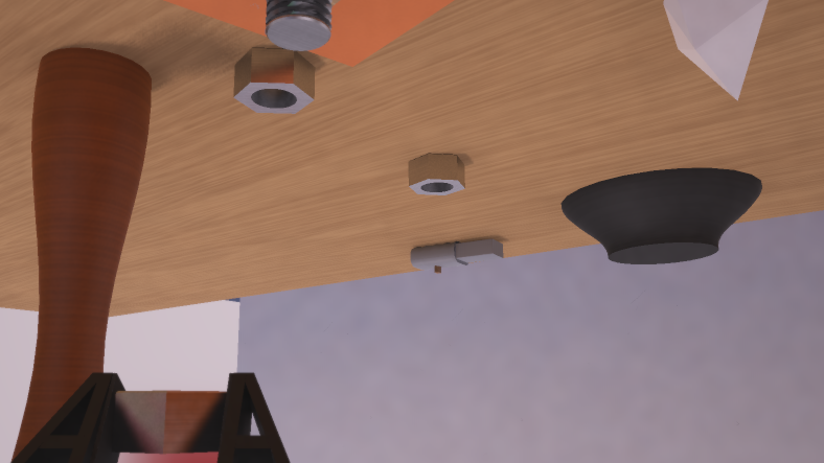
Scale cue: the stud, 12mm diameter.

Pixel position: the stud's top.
(298, 35)
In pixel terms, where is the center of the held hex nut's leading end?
(177, 391)
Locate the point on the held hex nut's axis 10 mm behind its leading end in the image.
(174, 448)
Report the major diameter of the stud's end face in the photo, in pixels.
65
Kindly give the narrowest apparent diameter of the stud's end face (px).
34
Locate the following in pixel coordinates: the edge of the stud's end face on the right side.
(330, 38)
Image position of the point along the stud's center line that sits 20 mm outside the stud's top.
(295, 142)
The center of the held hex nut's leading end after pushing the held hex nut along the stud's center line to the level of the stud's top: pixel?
(196, 81)
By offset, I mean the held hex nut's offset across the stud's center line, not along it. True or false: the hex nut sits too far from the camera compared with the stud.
True
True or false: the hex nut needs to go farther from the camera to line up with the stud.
False
